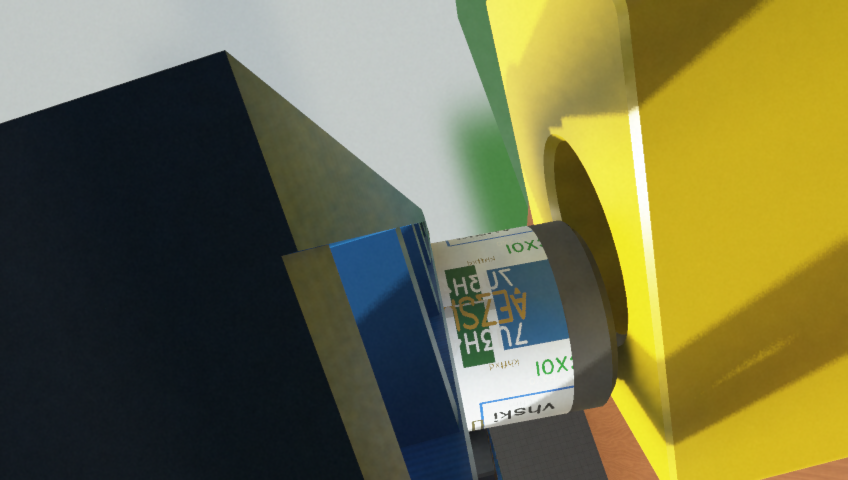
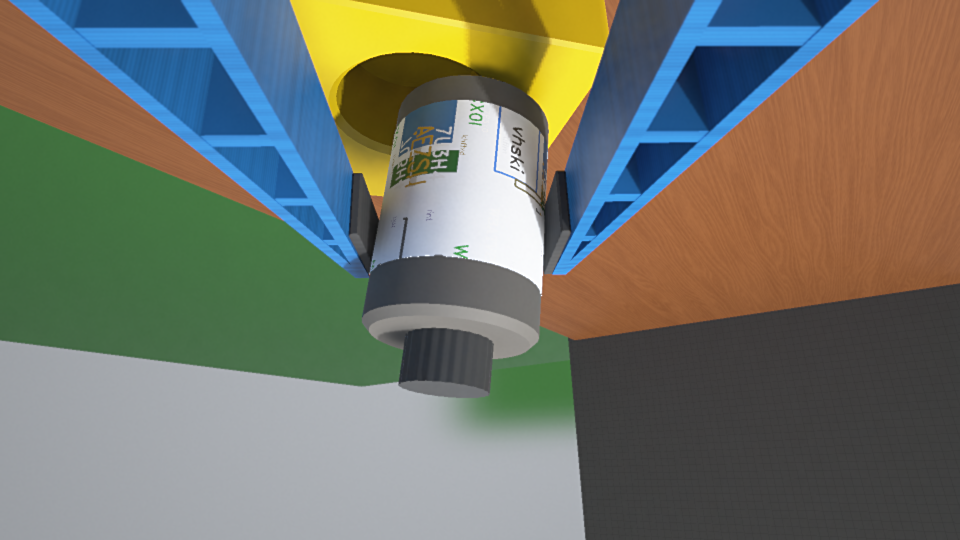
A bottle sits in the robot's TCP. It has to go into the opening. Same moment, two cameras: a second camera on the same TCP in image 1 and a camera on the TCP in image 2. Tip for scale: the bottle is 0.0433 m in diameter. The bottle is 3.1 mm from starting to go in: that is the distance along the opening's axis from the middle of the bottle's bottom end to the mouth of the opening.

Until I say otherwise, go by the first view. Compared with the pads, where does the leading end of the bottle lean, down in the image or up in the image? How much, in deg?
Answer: down, 7 deg
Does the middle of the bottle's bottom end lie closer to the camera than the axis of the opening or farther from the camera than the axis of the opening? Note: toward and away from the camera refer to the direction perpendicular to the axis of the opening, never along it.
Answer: farther
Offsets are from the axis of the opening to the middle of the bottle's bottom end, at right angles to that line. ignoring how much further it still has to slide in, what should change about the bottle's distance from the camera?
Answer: make it closer
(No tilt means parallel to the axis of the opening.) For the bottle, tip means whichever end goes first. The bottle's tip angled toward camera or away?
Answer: away
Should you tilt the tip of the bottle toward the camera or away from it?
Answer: toward
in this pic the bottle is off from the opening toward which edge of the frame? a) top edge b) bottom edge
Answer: b
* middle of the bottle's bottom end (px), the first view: (582, 309)
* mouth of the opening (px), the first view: (579, 239)
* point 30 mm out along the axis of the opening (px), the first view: (452, 276)
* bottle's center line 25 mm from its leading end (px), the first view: (477, 328)
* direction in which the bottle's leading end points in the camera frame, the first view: [0.98, -0.18, 0.01]
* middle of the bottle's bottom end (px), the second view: (474, 123)
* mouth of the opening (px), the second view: (415, 113)
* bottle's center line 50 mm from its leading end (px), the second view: (455, 284)
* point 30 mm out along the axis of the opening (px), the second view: (414, 206)
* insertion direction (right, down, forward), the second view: [-0.03, -0.94, 0.34]
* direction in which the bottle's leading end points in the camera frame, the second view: [0.09, -0.92, 0.38]
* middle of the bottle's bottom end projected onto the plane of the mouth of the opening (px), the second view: (473, 114)
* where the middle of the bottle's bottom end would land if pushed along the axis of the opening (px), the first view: (595, 305)
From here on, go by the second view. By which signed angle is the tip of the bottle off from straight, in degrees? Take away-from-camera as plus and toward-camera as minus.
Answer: +2°
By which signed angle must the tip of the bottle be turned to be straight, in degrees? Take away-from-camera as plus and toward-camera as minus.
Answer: -2°
